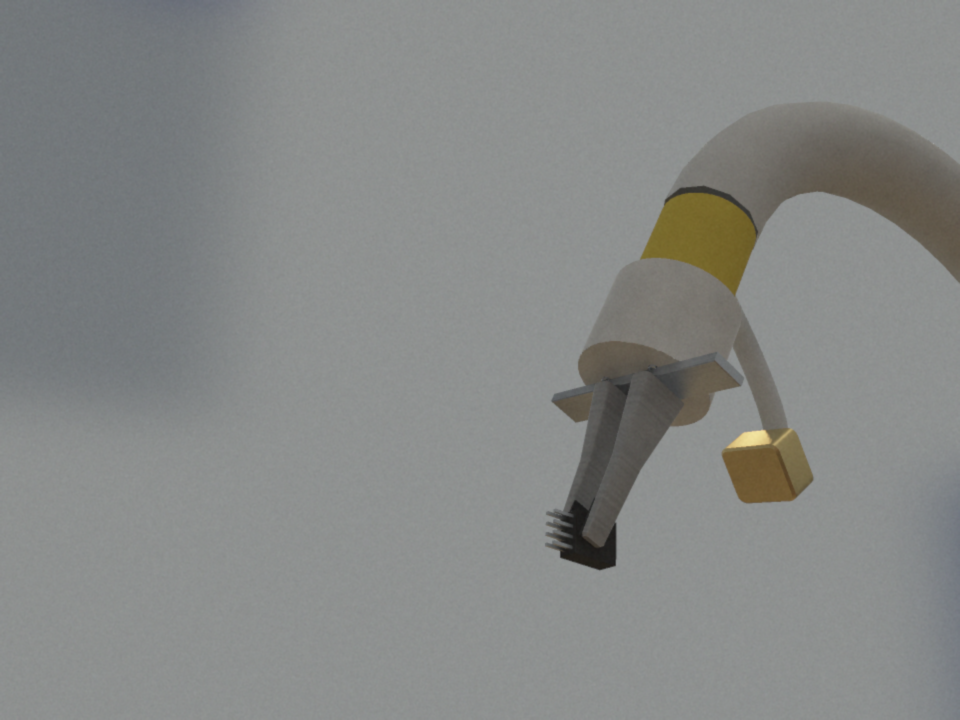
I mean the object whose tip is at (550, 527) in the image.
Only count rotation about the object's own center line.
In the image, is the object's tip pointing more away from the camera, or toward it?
Toward
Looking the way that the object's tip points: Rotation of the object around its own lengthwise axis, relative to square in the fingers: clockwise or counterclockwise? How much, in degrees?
Clockwise, 9 degrees
